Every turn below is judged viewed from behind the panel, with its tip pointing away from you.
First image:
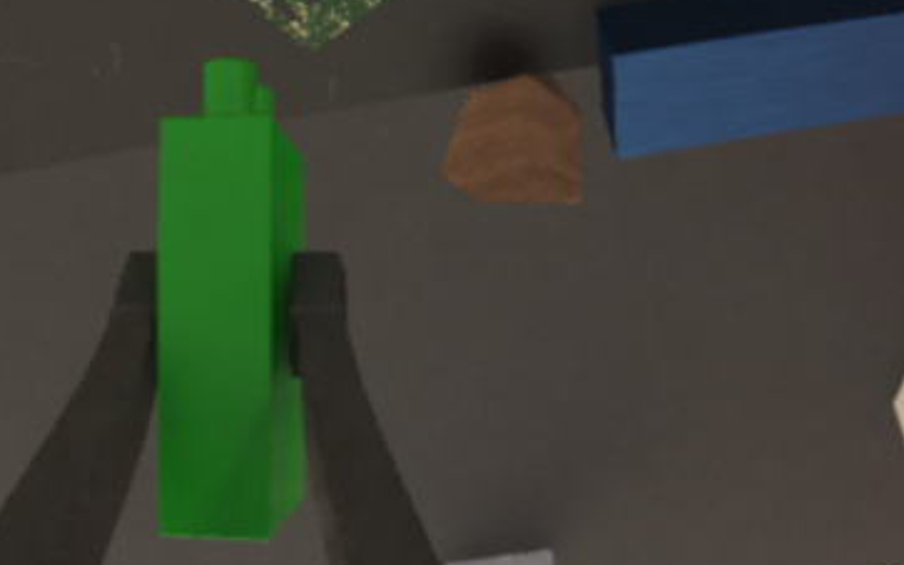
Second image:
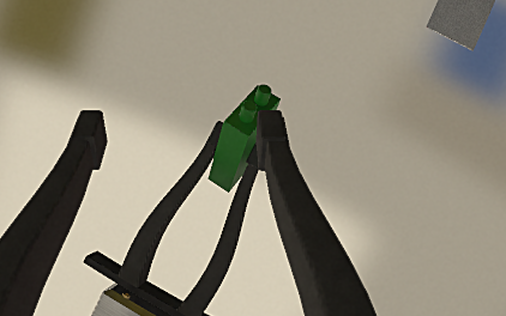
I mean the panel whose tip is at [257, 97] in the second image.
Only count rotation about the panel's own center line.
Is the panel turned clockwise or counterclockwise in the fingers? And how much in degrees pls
Counterclockwise, 7 deg

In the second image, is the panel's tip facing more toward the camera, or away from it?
Toward
